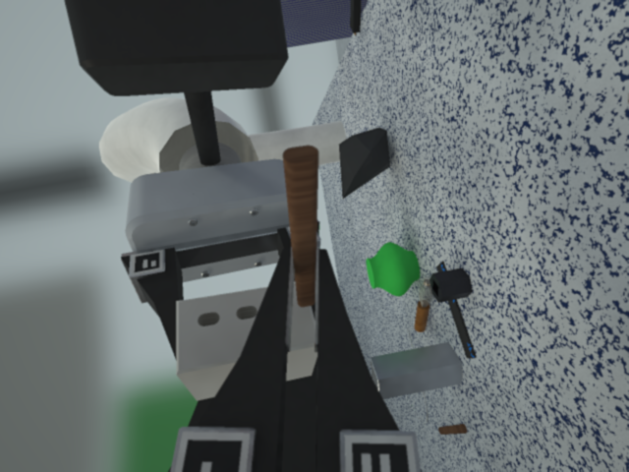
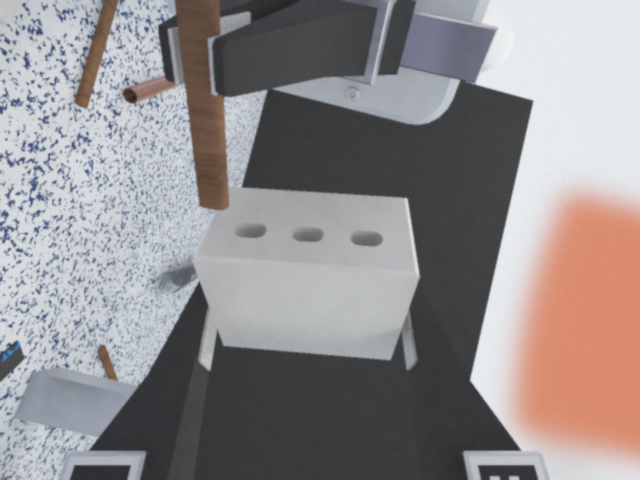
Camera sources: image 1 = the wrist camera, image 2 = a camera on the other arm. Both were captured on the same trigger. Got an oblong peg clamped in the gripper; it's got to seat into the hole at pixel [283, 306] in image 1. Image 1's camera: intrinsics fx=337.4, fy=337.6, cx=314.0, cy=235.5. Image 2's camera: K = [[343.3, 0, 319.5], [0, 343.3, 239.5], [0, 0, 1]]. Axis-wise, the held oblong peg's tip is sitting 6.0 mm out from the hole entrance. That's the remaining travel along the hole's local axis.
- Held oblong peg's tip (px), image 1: (306, 301)
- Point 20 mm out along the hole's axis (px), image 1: (284, 282)
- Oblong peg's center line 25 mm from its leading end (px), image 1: (305, 274)
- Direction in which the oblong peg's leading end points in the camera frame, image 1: [-0.01, 0.53, 0.85]
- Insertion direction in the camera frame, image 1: [-0.10, 0.61, 0.79]
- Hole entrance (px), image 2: (250, 230)
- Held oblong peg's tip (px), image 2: (214, 204)
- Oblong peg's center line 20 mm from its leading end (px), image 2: (207, 130)
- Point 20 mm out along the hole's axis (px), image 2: (238, 164)
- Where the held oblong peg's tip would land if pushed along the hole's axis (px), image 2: (218, 221)
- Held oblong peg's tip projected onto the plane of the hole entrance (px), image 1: (305, 307)
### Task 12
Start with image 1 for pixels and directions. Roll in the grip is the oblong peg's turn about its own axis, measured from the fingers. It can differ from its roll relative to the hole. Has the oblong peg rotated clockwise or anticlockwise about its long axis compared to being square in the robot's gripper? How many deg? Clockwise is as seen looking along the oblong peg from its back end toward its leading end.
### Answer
12 deg anticlockwise
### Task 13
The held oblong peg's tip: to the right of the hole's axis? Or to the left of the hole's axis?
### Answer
Right
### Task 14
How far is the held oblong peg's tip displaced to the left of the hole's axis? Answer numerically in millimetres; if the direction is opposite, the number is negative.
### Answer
-9.4
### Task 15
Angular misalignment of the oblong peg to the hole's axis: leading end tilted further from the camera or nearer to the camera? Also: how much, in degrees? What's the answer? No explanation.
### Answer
6 deg further
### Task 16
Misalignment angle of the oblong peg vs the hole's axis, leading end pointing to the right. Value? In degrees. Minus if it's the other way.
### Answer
5
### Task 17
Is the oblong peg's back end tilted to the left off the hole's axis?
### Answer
Yes
